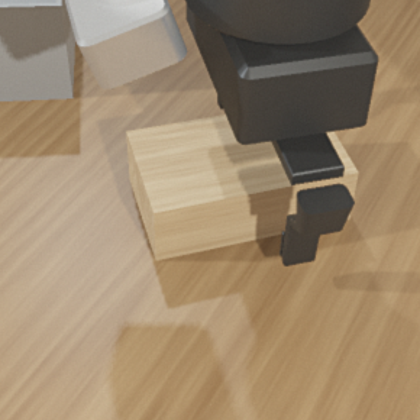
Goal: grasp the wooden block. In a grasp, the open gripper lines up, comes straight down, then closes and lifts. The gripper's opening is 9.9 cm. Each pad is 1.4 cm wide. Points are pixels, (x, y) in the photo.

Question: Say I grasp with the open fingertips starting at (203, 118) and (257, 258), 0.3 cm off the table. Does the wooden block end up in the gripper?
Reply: Yes
